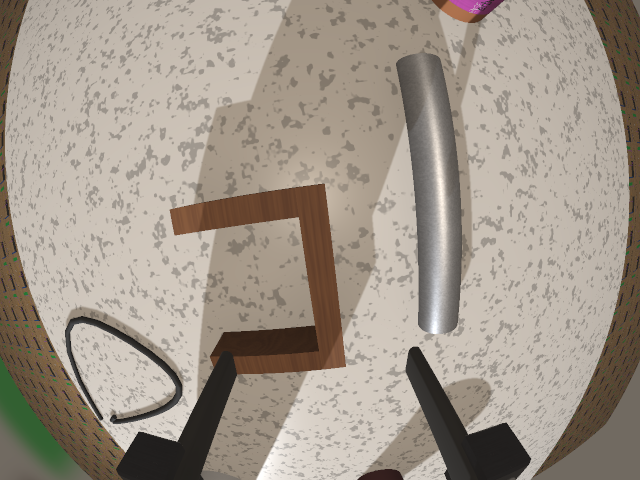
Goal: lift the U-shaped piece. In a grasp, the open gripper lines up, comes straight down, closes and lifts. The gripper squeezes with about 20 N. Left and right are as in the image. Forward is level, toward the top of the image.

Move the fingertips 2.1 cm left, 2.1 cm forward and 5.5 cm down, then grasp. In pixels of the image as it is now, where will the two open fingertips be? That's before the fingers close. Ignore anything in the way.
(223, 280) and (350, 279)

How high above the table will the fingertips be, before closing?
1.5 cm

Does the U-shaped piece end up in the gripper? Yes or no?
No

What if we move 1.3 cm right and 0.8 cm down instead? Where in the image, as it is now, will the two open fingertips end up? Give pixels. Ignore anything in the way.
(265, 355) and (425, 347)

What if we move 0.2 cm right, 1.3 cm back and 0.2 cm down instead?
(244, 381) and (405, 376)

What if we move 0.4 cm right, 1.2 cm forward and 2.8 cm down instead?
(253, 314) and (401, 310)

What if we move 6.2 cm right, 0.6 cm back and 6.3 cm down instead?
(352, 314) and (457, 305)
